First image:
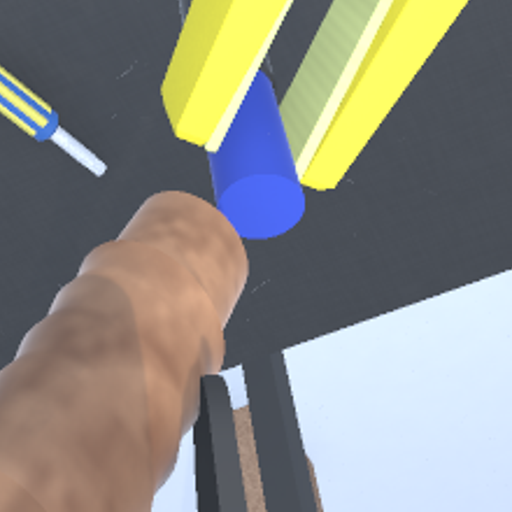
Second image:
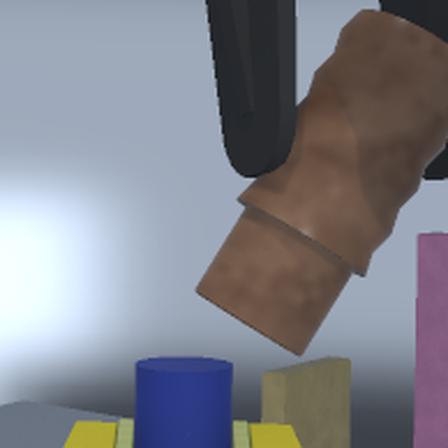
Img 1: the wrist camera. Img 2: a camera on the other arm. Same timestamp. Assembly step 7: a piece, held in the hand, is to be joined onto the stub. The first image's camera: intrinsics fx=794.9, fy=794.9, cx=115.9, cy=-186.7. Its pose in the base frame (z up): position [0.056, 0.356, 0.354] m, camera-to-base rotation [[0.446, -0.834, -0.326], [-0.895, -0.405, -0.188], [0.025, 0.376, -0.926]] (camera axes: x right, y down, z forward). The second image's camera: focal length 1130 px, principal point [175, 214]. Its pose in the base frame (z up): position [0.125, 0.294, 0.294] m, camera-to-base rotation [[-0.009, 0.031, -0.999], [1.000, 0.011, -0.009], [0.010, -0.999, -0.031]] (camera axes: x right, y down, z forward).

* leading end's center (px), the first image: [190, 247]
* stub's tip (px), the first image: [261, 207]
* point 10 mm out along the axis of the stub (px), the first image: [275, 271]
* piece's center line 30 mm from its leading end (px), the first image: [79, 428]
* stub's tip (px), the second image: [183, 363]
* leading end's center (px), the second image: [247, 324]
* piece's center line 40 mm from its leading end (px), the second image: [402, 71]
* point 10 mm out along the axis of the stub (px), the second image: [184, 285]
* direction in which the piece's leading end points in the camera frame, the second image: [-0.53, 0.85, -0.03]
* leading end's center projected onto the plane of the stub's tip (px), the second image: [246, 356]
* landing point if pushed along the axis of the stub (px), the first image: [186, 220]
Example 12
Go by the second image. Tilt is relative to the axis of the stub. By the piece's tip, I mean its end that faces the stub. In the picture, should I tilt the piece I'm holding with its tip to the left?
No
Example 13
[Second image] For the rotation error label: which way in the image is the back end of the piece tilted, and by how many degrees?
Right, 31°
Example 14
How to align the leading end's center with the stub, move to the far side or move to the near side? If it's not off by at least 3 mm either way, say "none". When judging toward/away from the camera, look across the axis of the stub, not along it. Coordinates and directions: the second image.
near side
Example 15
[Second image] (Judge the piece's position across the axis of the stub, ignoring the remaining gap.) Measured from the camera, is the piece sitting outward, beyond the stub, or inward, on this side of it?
Outward
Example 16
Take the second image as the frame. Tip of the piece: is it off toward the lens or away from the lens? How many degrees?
Toward the lens, 5°
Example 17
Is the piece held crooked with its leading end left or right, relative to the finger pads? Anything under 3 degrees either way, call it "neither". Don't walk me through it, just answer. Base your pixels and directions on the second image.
left
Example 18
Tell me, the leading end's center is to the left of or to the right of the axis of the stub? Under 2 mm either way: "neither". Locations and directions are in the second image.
right
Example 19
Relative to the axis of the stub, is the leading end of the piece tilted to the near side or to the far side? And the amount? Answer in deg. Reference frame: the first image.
far side, 17 degrees
